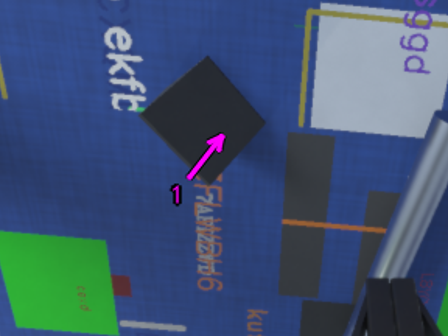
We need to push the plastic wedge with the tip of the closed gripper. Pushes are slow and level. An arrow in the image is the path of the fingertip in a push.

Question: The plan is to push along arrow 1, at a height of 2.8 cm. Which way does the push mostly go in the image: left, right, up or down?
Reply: up

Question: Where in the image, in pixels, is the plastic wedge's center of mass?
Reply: (204, 119)

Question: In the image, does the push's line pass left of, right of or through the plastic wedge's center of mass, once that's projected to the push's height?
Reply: Right of it

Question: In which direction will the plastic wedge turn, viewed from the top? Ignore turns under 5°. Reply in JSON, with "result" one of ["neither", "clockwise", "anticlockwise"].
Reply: {"result": "anticlockwise"}
